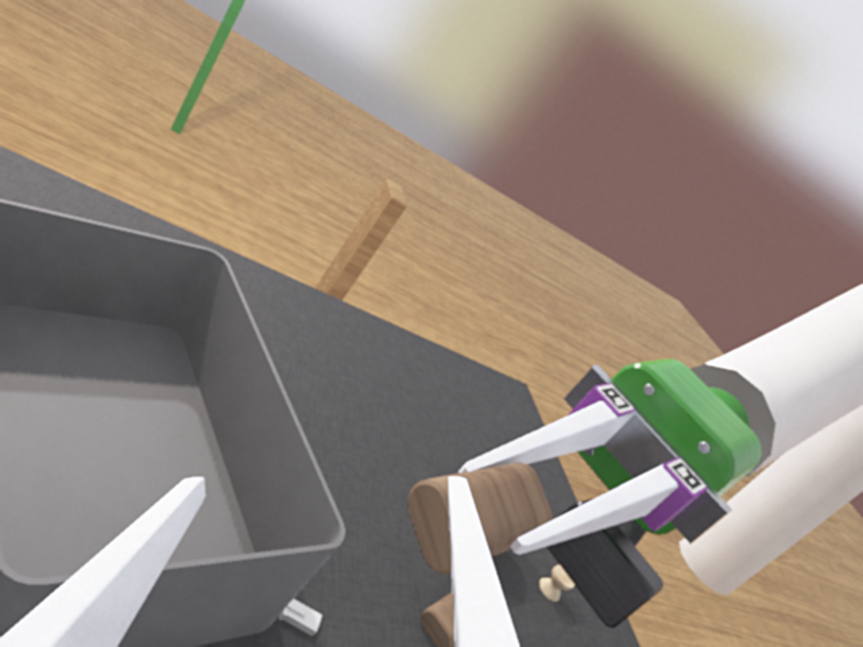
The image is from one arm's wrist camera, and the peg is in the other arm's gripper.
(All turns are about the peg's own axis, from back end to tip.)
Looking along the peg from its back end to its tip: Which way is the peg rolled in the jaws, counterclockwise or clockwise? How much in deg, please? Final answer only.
Counterclockwise, 19 degrees
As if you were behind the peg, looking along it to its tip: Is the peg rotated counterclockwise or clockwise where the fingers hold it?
Counterclockwise
